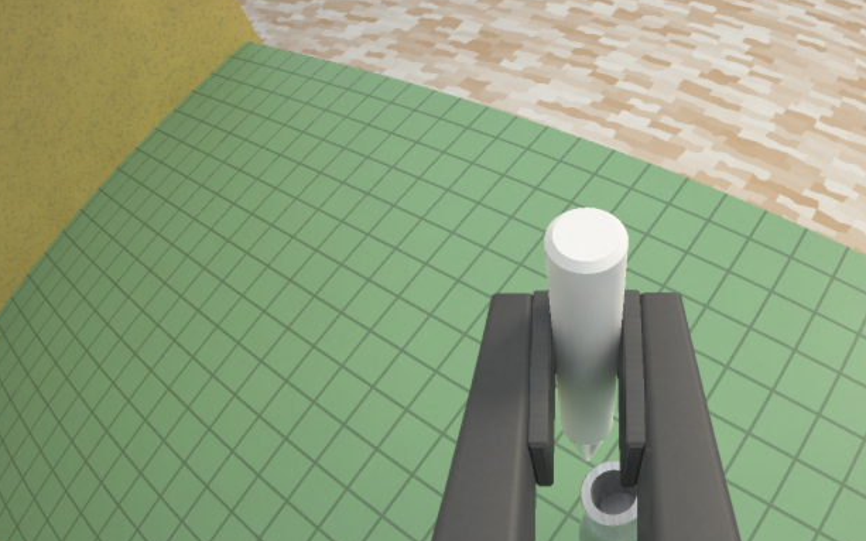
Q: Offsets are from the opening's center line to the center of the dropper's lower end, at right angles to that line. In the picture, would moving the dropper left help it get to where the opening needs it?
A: No

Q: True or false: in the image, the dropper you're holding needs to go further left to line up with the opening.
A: False

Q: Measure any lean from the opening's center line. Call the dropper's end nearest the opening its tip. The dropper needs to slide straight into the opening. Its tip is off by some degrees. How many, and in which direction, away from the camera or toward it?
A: 2 degrees, away from the camera.

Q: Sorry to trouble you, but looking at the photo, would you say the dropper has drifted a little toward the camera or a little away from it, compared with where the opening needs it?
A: away

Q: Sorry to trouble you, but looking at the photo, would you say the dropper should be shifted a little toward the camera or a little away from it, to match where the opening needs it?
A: toward

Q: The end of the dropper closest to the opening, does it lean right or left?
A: It leans left.

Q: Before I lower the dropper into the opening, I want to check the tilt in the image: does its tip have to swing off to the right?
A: Yes
